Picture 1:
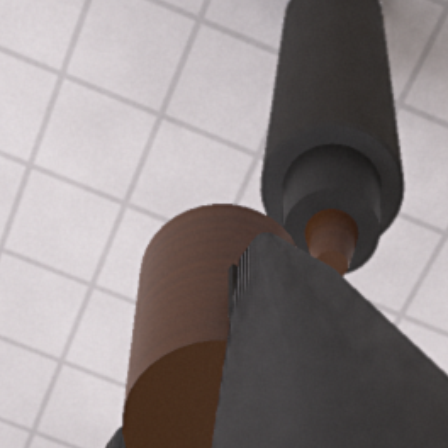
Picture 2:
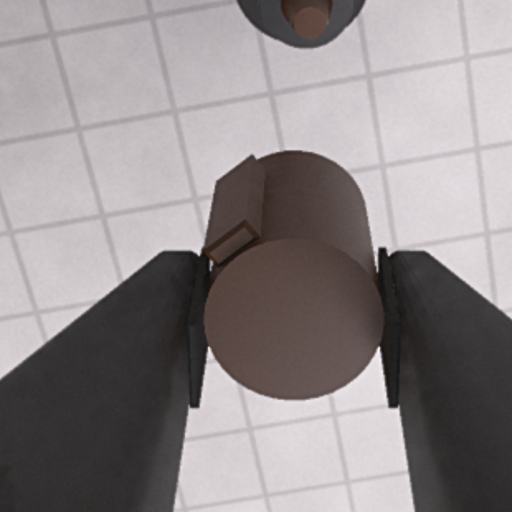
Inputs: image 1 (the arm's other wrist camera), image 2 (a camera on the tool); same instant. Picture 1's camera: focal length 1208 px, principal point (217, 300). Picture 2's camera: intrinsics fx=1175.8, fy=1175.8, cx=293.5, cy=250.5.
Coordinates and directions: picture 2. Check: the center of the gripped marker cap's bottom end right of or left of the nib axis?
left
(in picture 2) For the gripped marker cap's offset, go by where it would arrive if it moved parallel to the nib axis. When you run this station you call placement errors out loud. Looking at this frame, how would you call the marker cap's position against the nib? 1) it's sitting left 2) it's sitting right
1
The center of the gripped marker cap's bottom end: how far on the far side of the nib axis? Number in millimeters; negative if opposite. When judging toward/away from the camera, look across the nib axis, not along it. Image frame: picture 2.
16.9
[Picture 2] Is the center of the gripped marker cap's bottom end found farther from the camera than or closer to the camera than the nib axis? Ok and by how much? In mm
farther, 16.9 mm
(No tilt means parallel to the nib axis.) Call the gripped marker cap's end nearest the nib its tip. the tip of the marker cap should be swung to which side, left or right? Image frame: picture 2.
left
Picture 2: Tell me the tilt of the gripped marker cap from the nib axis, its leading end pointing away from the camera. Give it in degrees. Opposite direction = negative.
5
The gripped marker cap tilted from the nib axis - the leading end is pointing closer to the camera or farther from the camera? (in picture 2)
farther
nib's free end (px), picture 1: (331, 265)
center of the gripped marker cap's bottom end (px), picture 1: (221, 277)
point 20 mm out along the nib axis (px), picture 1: (330, 337)
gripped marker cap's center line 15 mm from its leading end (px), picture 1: (222, 344)
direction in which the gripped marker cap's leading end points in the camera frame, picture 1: [0.00, -0.48, 0.88]
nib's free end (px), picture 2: (310, 23)
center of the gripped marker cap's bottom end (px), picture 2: (293, 219)
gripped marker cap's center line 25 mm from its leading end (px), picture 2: (293, 302)
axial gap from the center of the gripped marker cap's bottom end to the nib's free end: 28.5 mm
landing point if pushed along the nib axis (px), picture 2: (286, 137)
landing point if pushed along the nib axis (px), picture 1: (239, 181)
